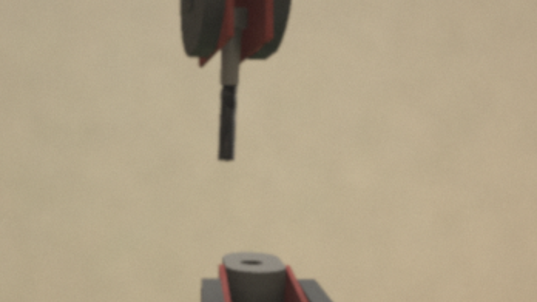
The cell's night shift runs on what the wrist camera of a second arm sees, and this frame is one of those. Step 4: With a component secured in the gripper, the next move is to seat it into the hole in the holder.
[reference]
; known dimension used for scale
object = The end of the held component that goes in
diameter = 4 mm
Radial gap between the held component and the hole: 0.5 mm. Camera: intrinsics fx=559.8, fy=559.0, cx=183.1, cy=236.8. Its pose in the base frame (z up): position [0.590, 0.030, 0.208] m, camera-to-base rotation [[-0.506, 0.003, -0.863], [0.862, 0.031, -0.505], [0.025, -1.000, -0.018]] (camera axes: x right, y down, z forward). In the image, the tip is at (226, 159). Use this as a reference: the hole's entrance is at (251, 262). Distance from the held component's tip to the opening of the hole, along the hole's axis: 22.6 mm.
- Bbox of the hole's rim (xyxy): [240, 260, 262, 264]

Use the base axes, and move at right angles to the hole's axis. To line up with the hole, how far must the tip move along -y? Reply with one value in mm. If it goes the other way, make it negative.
-4.5

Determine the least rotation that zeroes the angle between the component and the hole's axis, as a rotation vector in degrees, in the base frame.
[5, -8, 0]

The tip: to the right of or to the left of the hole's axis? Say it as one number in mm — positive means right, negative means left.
-6.0
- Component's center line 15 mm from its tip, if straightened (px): (227, 86)
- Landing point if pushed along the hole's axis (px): (223, 264)

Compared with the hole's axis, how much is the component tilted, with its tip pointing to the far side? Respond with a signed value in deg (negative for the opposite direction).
10

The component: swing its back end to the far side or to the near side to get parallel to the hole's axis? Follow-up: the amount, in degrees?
10 deg to the far side

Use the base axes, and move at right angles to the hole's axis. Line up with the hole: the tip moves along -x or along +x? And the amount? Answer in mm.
4.7 mm -x
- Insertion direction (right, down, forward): [-0.01, 0.99, 0.16]

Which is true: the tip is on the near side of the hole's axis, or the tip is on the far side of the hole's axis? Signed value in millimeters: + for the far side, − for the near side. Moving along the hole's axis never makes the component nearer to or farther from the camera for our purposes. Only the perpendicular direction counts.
-2.4
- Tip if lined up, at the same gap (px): (254, 159)
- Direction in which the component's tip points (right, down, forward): [-0.02, 0.95, 0.33]

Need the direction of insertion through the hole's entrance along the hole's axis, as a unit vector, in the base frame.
[-0.13, -0.06, -0.99]

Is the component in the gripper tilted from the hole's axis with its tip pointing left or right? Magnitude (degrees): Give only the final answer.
1 deg left
